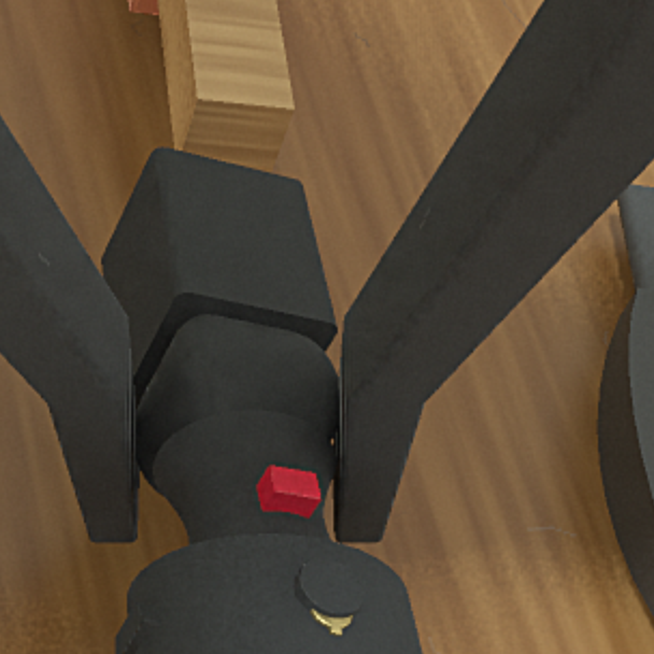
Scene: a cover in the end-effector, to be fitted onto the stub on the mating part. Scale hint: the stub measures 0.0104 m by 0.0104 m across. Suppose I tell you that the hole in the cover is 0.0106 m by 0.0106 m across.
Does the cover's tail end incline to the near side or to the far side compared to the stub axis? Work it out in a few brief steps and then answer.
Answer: If it were straight, the cover would be seen about 49° from end-on
It's seen about 42° from end-on
Its tail end leans 49 - 42 = 7° to the near side, so its leading end points to the far side
Answer: Near side
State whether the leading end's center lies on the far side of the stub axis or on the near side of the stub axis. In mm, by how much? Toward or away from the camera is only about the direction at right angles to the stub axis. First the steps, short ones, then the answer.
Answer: Leading end at [200, 222], stub at [234, 139]
Gap along the axis ≈ 12.4 mm
Pushed straight on, it lands at [190, 133]
Its miss has a component of 11.4 px to the near side
Scale that way ≈ 6.7 px/mm
Offset = 11.4 / 6.7 = 1.7 mm
Answer: 1.7 mm to the near side
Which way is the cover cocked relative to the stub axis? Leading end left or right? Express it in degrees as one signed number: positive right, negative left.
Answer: -2
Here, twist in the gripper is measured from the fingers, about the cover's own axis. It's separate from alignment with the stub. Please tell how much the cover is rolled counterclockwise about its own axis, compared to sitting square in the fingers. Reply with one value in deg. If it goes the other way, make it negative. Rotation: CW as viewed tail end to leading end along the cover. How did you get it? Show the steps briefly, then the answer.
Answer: Across its leading end, its midline runs from [125, 204] to [273, 239]
Square in the fingers, that would run from [120, 229] to [280, 215]
So it's rolled about 23° clockwise
Answer: -23
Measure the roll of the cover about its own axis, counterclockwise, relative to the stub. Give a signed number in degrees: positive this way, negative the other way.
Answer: -10
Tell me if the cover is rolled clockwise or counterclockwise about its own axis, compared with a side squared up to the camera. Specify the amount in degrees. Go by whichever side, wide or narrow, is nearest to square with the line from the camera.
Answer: 30° clockwise
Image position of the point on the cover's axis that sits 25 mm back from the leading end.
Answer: [233, 402]
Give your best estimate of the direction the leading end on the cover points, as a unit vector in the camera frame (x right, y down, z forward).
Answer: [-0.13, -0.74, 0.66]
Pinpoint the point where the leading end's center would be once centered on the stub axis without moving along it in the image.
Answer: [247, 227]
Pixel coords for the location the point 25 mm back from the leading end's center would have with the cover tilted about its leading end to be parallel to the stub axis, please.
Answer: [225, 423]
